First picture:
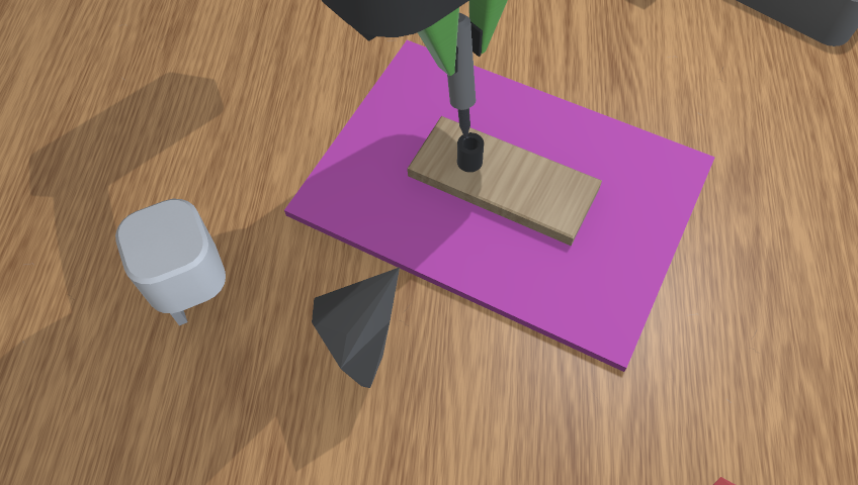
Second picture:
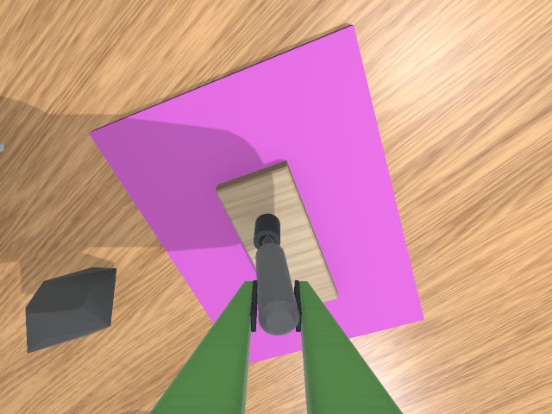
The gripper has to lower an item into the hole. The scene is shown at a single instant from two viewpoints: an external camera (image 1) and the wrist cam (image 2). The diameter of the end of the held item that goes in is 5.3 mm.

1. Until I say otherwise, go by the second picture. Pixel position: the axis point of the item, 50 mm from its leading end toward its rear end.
(275, 293)
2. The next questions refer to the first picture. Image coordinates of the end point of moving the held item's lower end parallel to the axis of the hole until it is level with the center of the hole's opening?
(465, 138)
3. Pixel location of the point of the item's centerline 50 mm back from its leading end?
(458, 49)
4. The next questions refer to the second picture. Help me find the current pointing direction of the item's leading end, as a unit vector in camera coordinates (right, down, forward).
[-0.08, -0.30, 0.95]
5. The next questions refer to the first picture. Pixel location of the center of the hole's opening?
(470, 143)
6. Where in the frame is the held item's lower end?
(466, 138)
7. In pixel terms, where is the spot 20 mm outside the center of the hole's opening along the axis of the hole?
(472, 116)
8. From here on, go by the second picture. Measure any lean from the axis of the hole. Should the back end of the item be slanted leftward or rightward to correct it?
It should be slanted leftward.
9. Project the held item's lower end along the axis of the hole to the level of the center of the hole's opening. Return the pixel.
(267, 235)
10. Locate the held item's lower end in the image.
(267, 235)
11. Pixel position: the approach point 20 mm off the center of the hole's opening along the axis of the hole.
(265, 269)
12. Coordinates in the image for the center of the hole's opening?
(266, 241)
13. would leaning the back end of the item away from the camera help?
yes
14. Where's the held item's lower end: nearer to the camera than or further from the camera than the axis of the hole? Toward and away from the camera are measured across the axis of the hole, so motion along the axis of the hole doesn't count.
nearer
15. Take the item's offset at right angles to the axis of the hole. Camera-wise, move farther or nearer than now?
Farther
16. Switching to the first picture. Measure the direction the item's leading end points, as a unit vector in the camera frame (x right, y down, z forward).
[0.10, 0.66, 0.75]
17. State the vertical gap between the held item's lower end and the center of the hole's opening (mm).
0.2 mm
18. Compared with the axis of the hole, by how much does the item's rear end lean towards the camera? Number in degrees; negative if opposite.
-12
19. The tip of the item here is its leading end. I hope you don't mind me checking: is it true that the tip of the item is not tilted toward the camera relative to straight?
No
